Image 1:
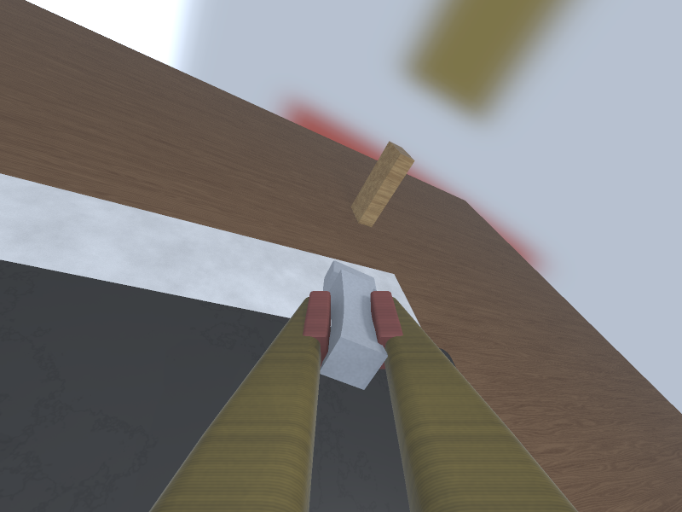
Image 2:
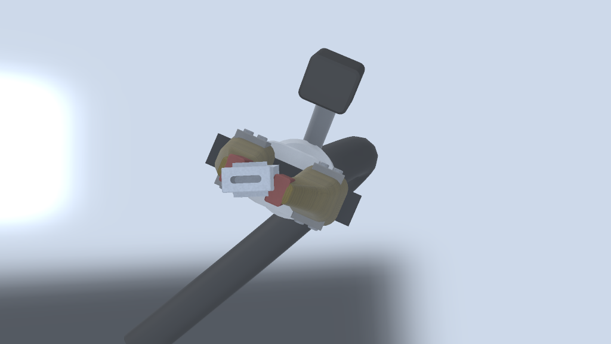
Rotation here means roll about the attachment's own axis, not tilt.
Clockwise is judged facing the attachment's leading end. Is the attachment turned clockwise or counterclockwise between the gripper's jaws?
Counterclockwise
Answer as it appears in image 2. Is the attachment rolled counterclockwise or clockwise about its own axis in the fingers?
Counterclockwise
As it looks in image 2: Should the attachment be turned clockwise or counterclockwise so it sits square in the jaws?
Clockwise
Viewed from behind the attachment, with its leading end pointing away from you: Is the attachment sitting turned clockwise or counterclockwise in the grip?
Clockwise
